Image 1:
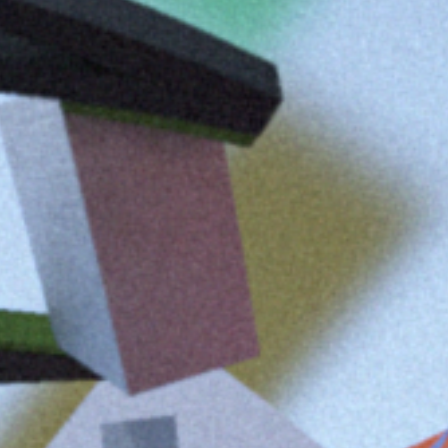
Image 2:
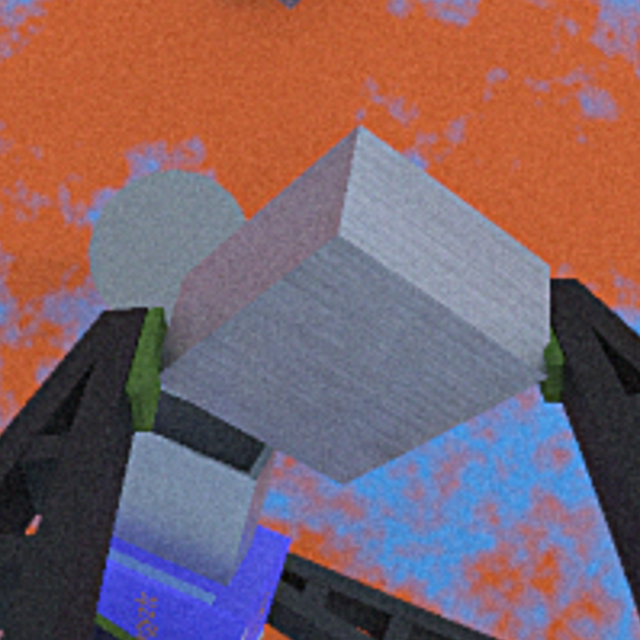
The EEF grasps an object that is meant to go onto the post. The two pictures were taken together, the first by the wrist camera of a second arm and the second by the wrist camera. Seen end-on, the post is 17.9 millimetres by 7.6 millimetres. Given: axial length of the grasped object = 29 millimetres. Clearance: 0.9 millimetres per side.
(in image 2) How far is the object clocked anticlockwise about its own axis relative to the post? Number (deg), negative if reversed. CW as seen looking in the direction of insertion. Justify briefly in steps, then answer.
Across its leading end, its midline runs from (166, 328) to (350, 433)
Matched to the post, that would run from (179, 304) to (342, 458)
So it's rolled about 17° anticlockwise
Final answer: +17

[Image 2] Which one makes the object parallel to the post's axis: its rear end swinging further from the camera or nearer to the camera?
further

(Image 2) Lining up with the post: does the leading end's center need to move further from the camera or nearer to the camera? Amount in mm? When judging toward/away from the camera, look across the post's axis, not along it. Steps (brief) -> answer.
Image 2: leading end at (262, 383), post at (193, 426)
Image 1: leading end at (149, 350), post at (138, 430)
Let g be the gap along the axis, d the offset away from image 2's camera, and s the offset to the right in image 2
s ≈ 6.1 mm
In image 2 it looks 5.8 mm out along the axis: 0.72 g + 0.69 d - 0.03 s = 5.8
In image 1 it looks 8.4 mm out along the axis: 0.99 g - 0.03 d + 0.13 s = 8.4
Solving: g = 7.7 mm, d = 0.6 mm
Final answer: 0.6 mm nearer

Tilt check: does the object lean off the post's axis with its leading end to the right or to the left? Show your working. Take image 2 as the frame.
Leading end at (262, 383)
20 mm back along its center line: (388, 296)
If it were straight, that would be at (302, 224)
The difference has a component of 98.7 px to the right
At about 10.89 px/mm, that's 98.7 / 10.89 = 9.1 mm
Its rear end leans asin(9.1 / 20) = 27° that way, so its leading end points to the left
Final answer: left

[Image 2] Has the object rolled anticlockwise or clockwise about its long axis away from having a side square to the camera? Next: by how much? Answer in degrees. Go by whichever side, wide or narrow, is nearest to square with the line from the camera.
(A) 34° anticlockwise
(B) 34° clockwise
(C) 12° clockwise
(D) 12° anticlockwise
A

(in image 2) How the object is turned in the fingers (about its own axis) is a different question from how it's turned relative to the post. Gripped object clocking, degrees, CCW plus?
-14°

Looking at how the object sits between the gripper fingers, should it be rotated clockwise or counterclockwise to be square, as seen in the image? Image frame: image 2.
Counterclockwise
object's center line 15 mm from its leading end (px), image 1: (119, 213)
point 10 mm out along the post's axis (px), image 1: (128, 343)
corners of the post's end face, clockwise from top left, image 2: (136, 375), (281, 437), (256, 480), (104, 414)
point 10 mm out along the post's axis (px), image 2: (207, 356)
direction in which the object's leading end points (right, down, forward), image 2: [-0.63, 0.41, 0.66]
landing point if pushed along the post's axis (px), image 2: (249, 435)
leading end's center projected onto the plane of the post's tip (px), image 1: (157, 421)
